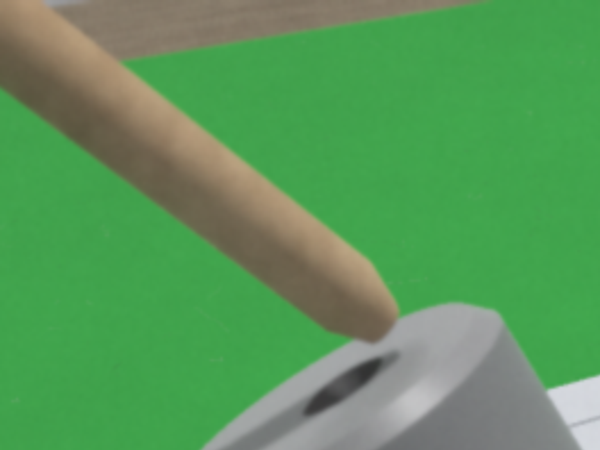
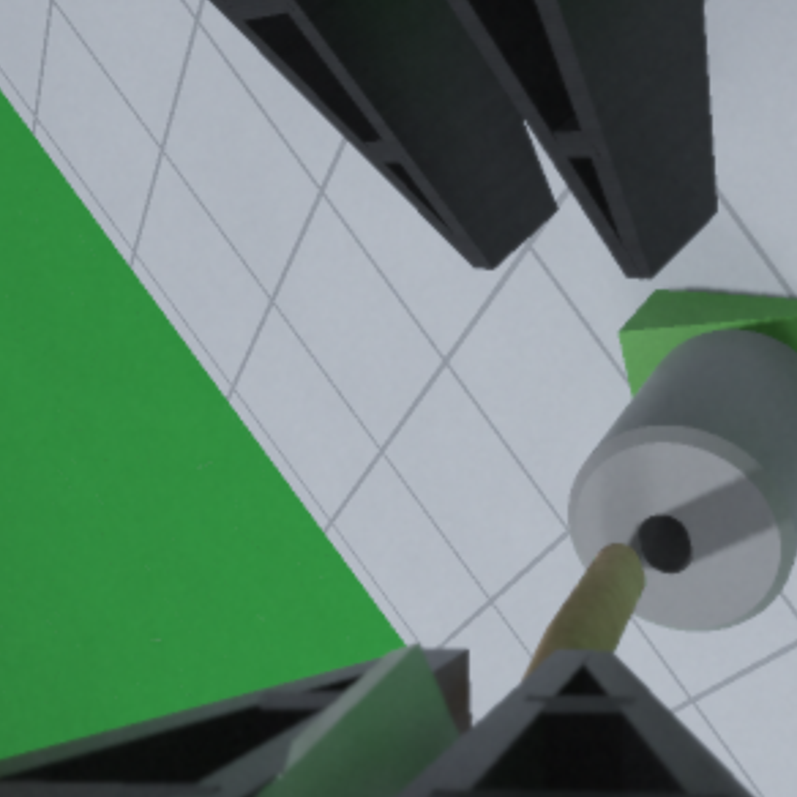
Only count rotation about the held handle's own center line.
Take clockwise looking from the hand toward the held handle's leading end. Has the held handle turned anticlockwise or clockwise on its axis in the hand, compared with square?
Anticlockwise
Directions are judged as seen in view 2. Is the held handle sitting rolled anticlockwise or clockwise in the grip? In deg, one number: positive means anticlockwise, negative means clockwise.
+20
